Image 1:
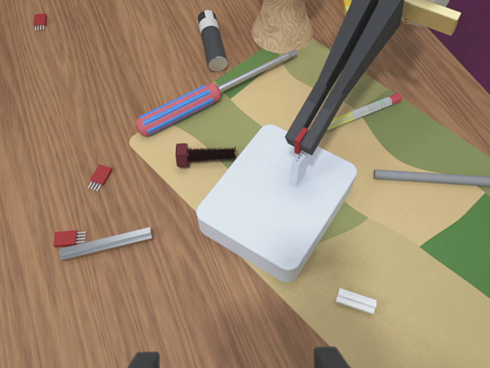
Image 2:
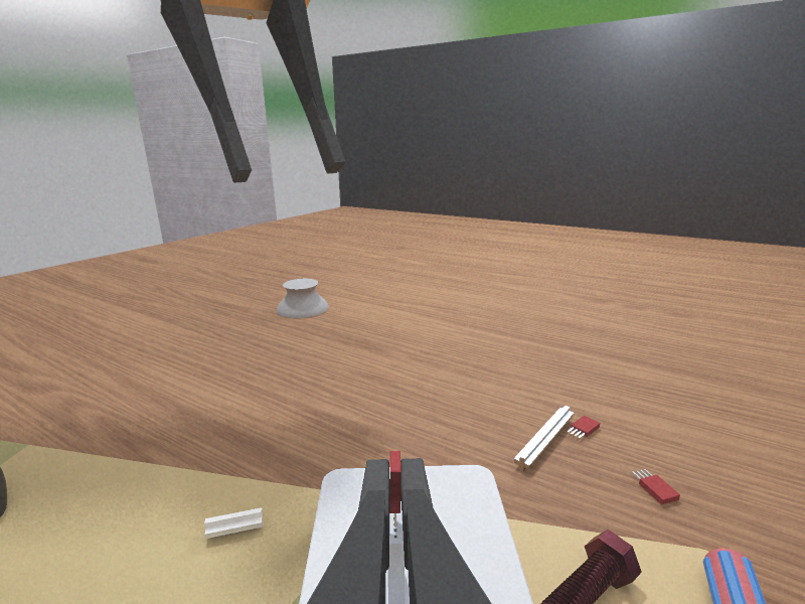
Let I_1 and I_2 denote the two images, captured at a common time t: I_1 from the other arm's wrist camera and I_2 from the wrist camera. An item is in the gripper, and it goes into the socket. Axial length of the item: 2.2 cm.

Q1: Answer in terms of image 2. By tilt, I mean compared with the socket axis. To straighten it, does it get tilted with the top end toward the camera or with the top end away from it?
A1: Top toward

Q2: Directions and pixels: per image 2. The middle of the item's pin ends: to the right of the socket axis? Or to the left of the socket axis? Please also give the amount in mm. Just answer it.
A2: 0 mm
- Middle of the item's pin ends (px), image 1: (300, 153)
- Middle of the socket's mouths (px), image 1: (300, 156)
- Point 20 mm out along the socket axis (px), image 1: (302, 138)
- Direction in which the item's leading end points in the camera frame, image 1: [0.07, 0.48, 0.87]
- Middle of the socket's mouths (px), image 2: (395, 527)
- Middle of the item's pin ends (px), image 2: (395, 517)
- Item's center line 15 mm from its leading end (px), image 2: (395, 480)
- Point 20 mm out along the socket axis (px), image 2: (394, 480)
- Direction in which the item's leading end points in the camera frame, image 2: [0.00, 0.96, 0.27]
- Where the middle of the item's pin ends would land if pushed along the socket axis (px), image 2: (395, 527)
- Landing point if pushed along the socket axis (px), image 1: (299, 156)
